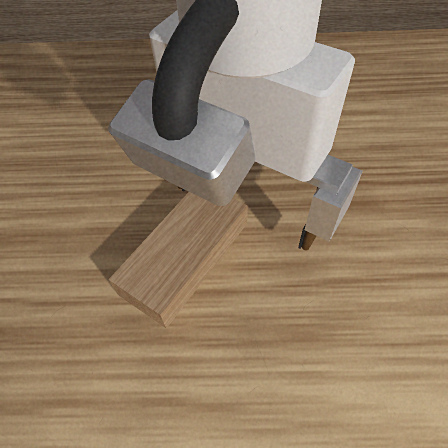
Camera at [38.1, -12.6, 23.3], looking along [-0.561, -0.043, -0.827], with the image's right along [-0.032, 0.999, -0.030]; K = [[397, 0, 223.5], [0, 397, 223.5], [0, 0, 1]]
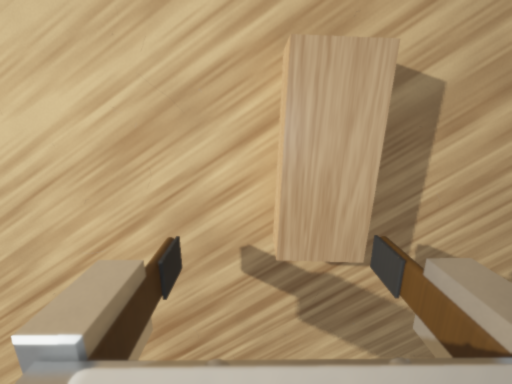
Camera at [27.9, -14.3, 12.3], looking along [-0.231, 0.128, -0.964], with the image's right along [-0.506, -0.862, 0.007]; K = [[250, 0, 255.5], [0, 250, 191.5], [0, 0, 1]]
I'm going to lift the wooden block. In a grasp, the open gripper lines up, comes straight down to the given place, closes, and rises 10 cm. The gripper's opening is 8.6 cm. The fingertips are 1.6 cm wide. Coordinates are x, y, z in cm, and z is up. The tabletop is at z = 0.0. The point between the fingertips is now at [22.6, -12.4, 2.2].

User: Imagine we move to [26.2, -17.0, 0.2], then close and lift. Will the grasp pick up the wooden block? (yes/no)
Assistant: yes

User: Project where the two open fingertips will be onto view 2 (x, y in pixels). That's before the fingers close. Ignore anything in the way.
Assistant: [229, 126] and [411, 125]

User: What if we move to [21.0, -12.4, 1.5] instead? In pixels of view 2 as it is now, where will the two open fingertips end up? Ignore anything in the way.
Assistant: [204, 270] and [378, 269]

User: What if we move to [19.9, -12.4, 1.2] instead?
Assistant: [216, 283] and [384, 282]
